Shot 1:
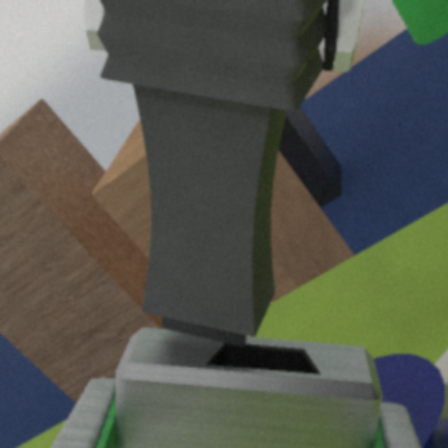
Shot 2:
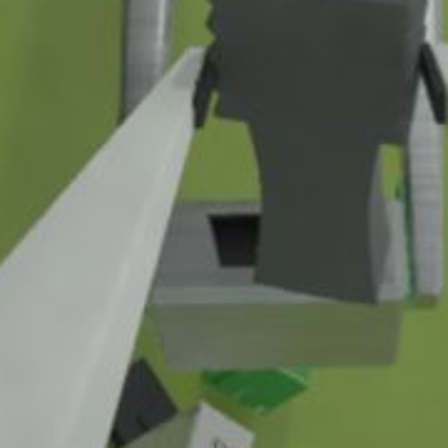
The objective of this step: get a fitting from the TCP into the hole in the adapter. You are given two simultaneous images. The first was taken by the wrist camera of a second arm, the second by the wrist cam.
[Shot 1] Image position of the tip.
(209,327)
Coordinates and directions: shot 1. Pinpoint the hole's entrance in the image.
(264,357)
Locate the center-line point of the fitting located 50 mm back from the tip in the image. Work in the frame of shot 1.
(216,74)
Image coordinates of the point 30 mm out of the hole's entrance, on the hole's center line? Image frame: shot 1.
(279,201)
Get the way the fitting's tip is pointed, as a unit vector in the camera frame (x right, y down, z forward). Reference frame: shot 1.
[-0.06, 0.75, 0.65]
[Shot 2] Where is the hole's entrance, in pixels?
(262,239)
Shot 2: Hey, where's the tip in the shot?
(322,280)
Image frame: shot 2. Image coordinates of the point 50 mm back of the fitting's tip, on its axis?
(321,85)
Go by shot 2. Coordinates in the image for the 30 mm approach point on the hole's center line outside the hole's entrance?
(254,165)
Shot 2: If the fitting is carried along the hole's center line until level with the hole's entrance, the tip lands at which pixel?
(322,283)
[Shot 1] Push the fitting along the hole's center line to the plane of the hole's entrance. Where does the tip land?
(208,333)
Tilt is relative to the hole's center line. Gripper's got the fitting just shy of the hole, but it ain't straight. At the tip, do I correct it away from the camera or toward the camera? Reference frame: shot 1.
Toward
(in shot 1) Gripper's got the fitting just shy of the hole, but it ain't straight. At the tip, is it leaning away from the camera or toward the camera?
Away
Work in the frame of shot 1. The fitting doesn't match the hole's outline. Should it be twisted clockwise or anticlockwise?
anticlockwise
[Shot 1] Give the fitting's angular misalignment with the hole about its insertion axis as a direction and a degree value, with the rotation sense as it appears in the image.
clockwise 12.7 deg
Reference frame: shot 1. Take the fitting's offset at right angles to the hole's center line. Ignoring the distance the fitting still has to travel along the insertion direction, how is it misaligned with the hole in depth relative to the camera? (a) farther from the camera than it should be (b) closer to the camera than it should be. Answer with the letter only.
a
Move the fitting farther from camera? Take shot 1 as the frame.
No
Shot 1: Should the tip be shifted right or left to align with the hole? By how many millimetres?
Right, 11.1 mm
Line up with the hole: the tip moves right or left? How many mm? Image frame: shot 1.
Right, 11.1 mm
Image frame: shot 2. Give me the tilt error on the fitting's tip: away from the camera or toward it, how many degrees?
Toward the camera, 14.1°
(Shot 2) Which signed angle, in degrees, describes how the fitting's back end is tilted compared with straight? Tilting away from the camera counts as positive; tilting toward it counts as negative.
+14.1°
